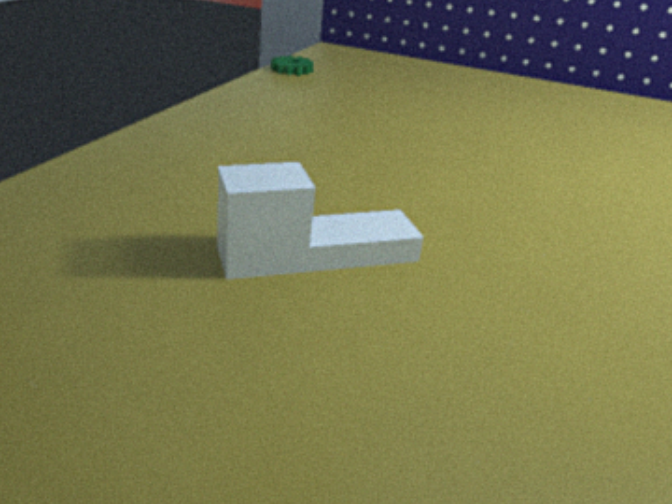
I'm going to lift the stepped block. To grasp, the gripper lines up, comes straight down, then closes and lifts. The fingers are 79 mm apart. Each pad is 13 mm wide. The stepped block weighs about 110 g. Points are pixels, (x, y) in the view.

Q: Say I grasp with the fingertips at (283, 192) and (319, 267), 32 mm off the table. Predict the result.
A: It's held firmly, and lifts cleanly.
